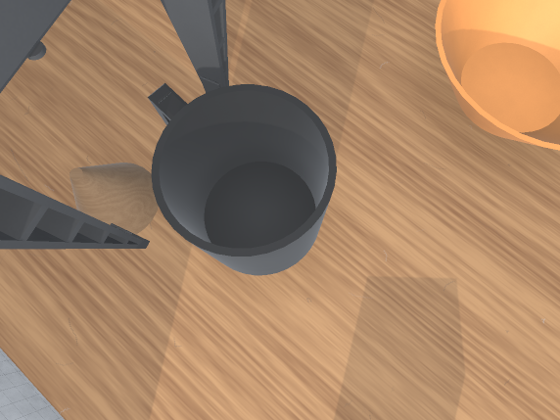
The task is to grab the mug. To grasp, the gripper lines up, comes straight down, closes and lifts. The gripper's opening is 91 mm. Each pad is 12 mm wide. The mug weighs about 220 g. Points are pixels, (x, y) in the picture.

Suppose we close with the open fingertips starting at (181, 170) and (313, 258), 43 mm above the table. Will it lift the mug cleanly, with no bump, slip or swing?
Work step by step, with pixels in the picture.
Way in: clear.
The fingers overlap it by 42 mm from their tips.
Width at the pads: 81 mm
Once gripped, the pads press on it head-on.
Weight: about 220 g
Center of mass: (248, 192), 14 mm horizontally from the middle of where it's gripped
The pads can hold that.
Answer: Yes
